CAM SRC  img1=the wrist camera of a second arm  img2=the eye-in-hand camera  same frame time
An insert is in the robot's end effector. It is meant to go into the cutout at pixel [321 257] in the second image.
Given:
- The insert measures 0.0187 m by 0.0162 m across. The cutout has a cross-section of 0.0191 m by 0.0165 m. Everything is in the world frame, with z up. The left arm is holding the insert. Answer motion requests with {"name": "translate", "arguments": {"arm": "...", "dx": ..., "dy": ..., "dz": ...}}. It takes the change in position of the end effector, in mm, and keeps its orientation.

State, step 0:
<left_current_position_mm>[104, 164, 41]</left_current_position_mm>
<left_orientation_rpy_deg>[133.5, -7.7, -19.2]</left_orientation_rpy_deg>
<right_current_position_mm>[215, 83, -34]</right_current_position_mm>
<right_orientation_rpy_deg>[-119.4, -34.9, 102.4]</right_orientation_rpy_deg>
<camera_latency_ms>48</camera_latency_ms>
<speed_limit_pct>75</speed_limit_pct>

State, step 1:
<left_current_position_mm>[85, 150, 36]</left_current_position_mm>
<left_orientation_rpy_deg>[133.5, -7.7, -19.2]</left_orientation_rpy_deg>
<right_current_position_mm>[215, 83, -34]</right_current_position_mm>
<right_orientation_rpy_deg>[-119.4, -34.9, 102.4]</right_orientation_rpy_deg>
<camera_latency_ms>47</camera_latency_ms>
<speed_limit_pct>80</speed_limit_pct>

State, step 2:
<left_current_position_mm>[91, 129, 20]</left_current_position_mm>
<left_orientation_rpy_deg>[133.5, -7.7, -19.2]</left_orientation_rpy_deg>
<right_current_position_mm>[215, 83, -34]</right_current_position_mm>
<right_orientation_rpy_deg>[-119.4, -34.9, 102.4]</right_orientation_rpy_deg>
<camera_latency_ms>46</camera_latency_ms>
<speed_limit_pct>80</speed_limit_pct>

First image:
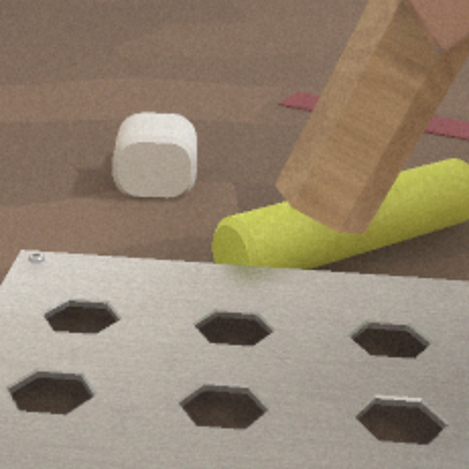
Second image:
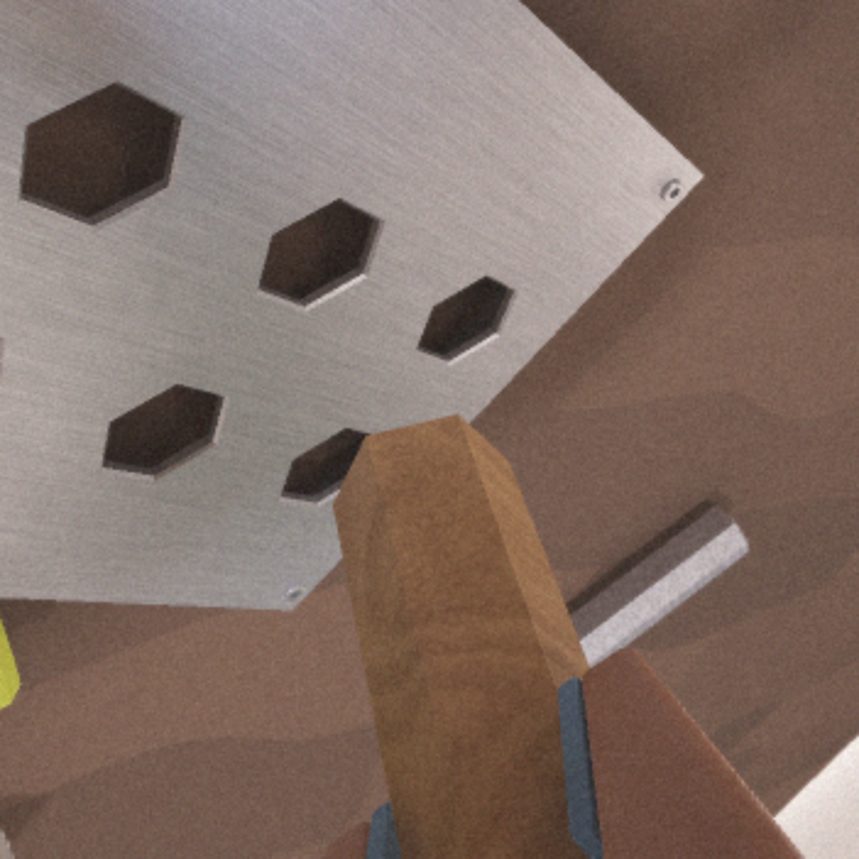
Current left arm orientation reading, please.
[133.5, -7.7, -19.2]
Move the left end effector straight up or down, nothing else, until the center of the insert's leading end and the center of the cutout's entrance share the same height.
{"name": "translate", "arguments": {"arm": "left", "dx": 0, "dy": 0, "dz": -44}}
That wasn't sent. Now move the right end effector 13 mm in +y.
{"name": "translate", "arguments": {"arm": "right", "dx": 0, "dy": 13, "dz": 0}}
